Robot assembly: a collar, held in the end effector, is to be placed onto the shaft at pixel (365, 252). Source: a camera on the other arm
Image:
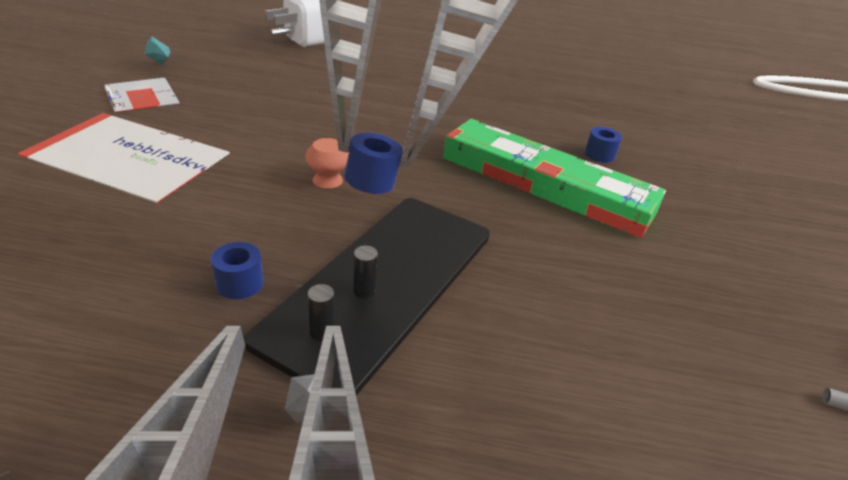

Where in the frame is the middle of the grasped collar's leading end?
(369, 180)

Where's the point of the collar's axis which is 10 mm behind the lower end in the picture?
(374, 156)

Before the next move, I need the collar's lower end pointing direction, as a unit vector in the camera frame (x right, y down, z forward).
[-0.25, 0.80, 0.55]

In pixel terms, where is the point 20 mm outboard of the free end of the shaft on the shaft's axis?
(367, 209)

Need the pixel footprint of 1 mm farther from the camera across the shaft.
1.7

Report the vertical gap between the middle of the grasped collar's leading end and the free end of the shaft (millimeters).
25.9 mm

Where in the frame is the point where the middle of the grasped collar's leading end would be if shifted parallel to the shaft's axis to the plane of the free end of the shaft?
(366, 237)

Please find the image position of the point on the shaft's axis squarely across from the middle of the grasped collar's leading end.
(368, 195)

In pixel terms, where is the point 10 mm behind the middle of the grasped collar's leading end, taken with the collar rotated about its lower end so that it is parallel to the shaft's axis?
(370, 156)

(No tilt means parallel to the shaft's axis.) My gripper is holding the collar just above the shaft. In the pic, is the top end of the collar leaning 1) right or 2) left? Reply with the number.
1

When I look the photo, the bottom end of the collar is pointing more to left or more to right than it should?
left

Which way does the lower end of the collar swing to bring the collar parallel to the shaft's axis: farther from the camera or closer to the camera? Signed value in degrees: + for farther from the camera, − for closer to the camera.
3

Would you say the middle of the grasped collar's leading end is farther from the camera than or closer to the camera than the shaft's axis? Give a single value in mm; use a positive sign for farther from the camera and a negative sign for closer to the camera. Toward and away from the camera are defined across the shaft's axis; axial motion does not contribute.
9.7

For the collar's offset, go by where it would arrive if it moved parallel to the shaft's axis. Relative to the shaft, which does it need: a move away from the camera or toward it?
toward
